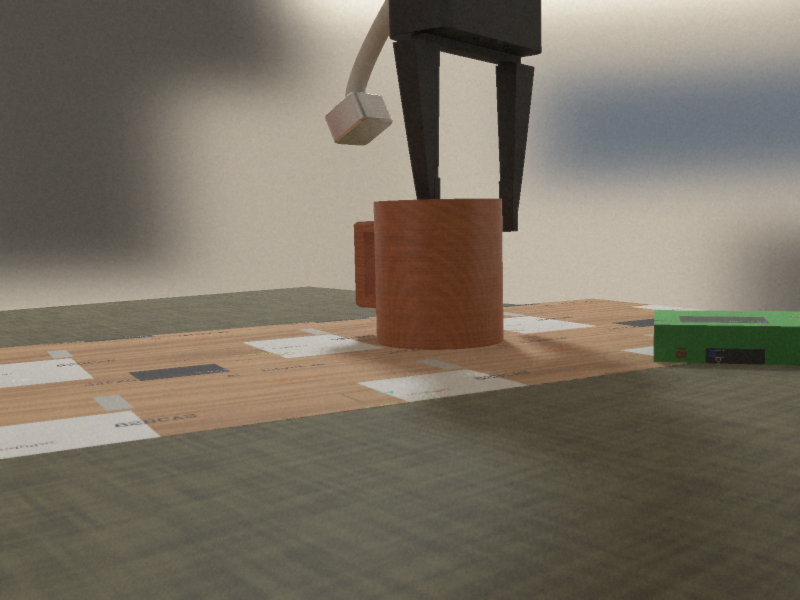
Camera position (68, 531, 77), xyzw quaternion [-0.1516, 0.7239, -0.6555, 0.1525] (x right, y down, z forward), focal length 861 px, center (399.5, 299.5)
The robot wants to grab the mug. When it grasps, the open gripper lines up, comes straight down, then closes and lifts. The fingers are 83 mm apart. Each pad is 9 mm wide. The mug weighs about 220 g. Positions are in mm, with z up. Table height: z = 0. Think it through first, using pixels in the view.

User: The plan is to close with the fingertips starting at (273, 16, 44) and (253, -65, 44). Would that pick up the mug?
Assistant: Open fingertips: (447, 268) and (515, 262)
Their height above the table: 44 mm
Way in: clear.
The fingers overlap it by 44 mm from their tips.
Width at the pads: 3 mm
Once gripped, the pads press on it about 10° from head-on.
Weight: about 220 g
Center of mass: (431, 281), 38 mm horizontally from the middle of where it's gripped
The pads can hold that.
Answer: Yes.
